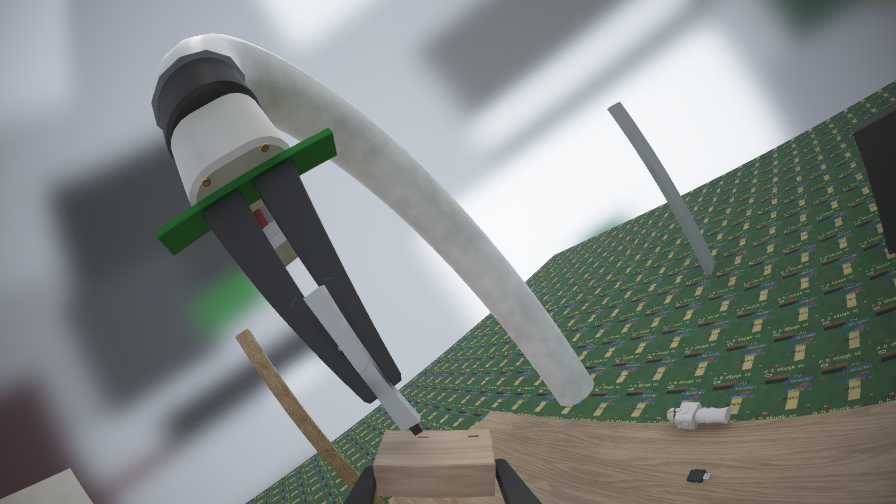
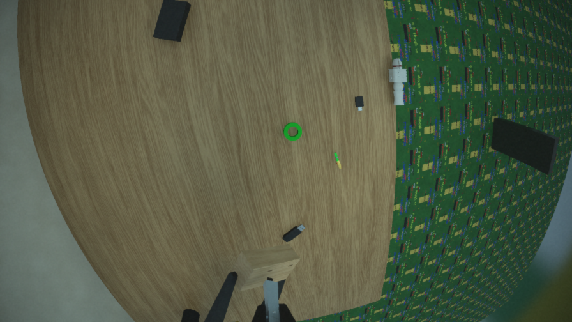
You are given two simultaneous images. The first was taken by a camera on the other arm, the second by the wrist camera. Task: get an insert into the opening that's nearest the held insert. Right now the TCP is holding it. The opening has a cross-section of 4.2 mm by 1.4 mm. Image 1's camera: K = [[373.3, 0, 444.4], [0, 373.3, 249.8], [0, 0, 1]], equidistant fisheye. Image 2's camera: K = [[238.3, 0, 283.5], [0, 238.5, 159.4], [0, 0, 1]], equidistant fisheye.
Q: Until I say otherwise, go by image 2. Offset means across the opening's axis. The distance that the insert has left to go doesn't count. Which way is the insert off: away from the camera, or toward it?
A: away
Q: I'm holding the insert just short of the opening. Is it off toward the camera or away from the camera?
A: It's off away from the camera.
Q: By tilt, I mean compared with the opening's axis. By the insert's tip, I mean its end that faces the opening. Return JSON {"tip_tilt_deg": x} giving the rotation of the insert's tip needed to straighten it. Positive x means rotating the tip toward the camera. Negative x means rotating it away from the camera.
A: {"tip_tilt_deg": 24.7}
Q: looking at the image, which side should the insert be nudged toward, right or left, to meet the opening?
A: right
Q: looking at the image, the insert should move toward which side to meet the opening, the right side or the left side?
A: the right side
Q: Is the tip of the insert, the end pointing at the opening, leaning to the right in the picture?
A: Yes
